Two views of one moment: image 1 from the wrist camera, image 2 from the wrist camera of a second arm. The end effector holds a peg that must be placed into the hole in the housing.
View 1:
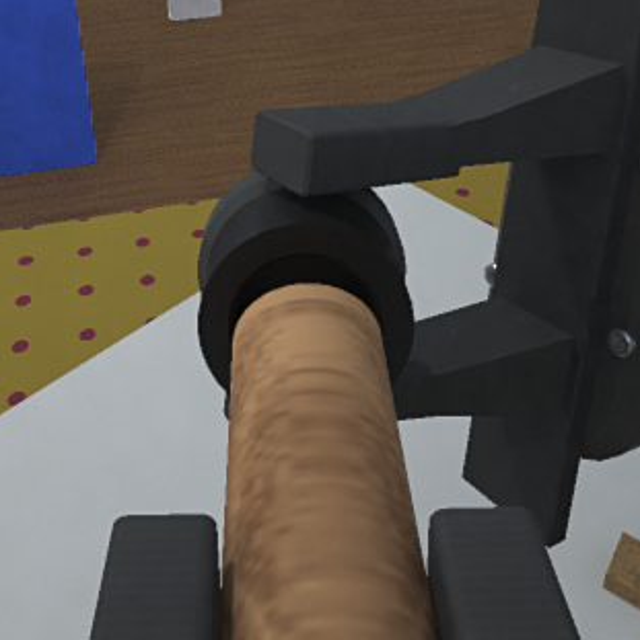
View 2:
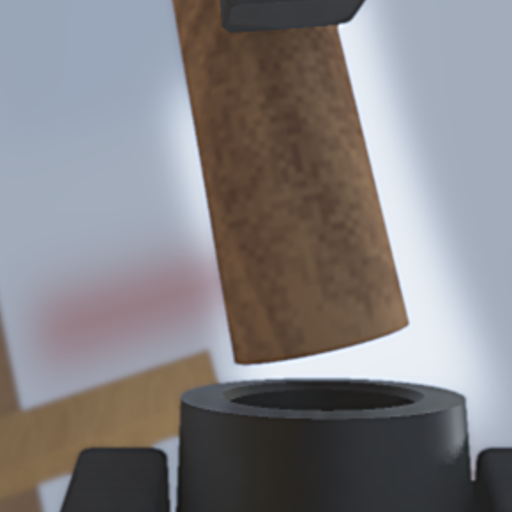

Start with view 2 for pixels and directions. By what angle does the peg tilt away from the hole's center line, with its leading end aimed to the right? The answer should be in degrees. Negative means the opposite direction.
+12
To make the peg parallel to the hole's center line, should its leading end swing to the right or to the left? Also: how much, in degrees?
left, 12 deg
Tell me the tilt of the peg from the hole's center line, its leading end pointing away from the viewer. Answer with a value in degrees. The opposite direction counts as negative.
+2
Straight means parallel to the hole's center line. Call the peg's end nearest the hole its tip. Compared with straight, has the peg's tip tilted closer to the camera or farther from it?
Farther from the camera.
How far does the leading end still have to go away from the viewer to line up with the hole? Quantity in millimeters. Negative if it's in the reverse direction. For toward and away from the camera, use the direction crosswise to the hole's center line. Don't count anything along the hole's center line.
0.0
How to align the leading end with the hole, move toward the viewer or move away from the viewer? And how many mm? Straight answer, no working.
0.0 mm
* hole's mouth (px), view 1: [305, 326]
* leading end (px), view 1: [307, 344]
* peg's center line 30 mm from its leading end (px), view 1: [322, 565]
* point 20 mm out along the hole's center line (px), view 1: [312, 415]
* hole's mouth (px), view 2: [322, 394]
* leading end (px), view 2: [322, 342]
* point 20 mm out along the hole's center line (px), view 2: [319, 195]
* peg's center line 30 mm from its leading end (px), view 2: [266, 70]
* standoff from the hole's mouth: 4.9 mm
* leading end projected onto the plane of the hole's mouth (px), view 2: [323, 394]
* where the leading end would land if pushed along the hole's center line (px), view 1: [305, 325]
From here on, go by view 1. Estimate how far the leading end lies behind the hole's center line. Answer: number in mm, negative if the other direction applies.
-0.1
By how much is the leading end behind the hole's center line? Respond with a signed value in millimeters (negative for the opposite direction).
-0.1
